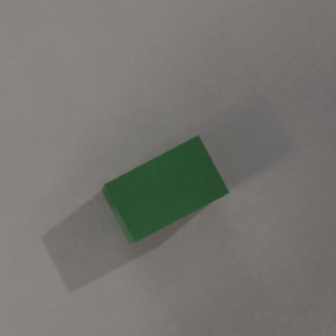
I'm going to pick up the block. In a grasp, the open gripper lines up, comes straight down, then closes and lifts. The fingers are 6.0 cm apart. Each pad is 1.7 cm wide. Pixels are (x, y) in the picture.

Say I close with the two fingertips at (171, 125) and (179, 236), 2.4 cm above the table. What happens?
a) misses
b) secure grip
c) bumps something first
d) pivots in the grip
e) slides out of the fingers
b
